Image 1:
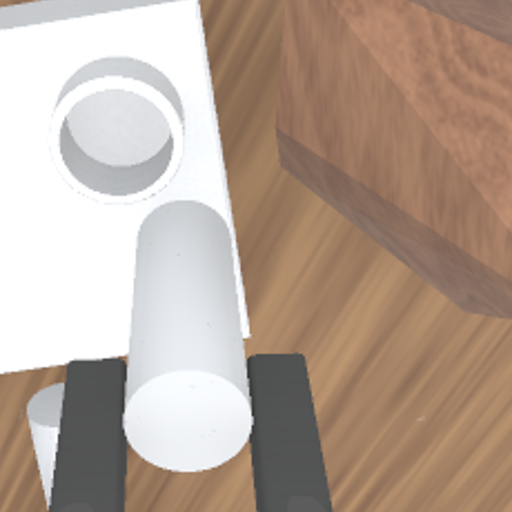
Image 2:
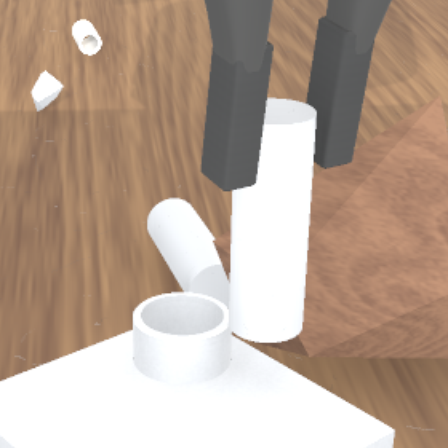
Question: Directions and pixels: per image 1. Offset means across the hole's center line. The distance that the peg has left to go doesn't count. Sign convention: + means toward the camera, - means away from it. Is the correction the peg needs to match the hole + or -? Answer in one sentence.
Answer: The correction is +.

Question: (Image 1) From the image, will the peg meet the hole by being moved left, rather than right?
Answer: Yes

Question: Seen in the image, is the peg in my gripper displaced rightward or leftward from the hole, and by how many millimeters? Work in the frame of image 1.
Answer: Rightward, 11.7 mm

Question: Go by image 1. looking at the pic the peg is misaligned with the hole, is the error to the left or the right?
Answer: to the right
